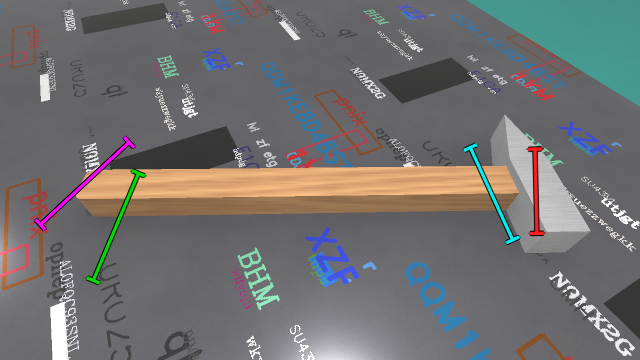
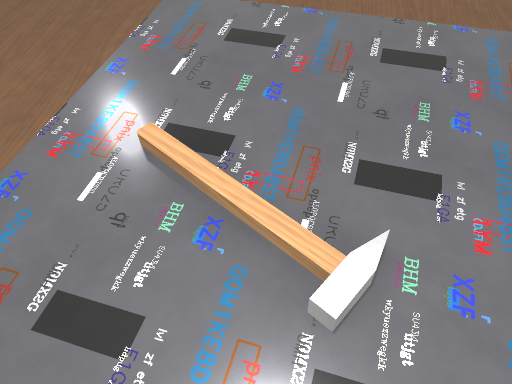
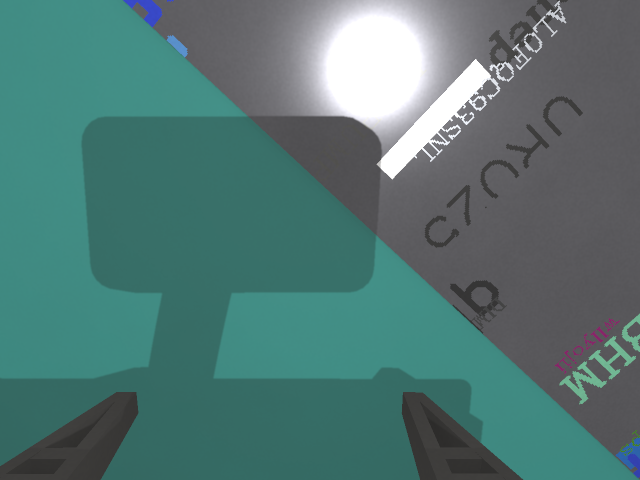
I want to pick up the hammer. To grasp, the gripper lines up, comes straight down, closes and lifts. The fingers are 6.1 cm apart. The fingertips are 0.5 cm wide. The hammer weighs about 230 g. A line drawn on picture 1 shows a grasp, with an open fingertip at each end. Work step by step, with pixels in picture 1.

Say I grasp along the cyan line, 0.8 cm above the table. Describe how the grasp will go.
Open fingertips: [470, 147] and [512, 239]
Way in: clear.
The fingers overlap it by 0.8 cm from their tips.
Width at the pads: 1.7 cm
Once gripped, the pads press on it head-on.
Weight: about 230 g
Center of mass: [494, 189], 0.3 cm horizontally from the middle of where it's gripped
The pads can hold that.
Answer: It's held firmly, and lifts cleanly.
